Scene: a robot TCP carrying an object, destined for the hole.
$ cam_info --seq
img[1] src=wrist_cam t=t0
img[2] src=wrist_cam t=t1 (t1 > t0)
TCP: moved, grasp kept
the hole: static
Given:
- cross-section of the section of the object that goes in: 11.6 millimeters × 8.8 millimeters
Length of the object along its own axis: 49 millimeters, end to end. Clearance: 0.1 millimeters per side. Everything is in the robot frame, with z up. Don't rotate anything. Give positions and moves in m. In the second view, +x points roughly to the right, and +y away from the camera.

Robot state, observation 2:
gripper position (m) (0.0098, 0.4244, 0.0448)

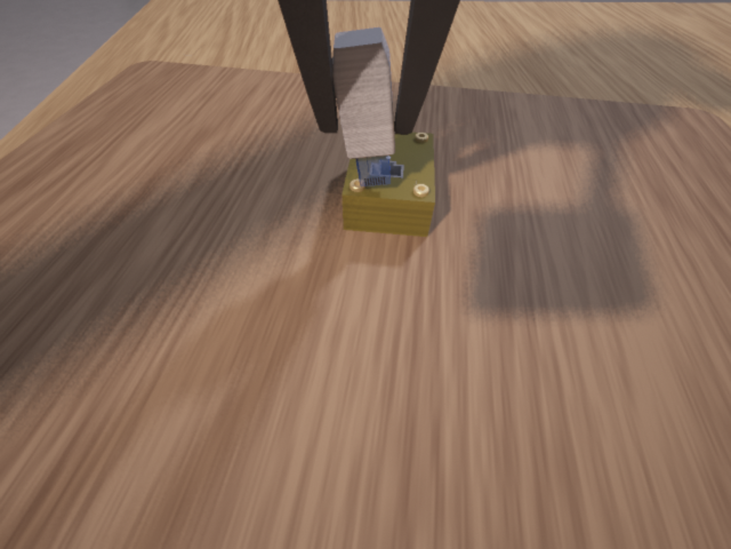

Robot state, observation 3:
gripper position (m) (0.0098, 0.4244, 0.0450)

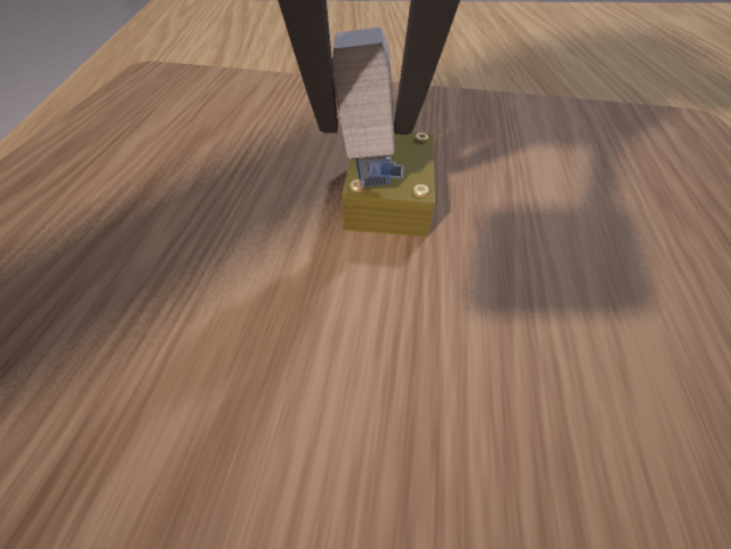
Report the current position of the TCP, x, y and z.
(0.0098, 0.4244, 0.0450)

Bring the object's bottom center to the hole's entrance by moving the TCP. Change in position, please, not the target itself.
(0.0051, 0.0125, -0.0045)

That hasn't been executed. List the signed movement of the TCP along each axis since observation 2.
(0.0000, 0.0000, 0.0002)
